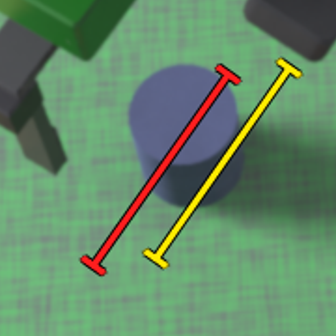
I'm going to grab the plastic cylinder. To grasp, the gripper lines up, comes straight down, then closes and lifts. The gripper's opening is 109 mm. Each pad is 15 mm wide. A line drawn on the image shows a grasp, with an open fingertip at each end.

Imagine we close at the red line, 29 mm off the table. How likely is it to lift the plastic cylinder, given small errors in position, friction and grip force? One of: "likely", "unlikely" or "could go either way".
likely
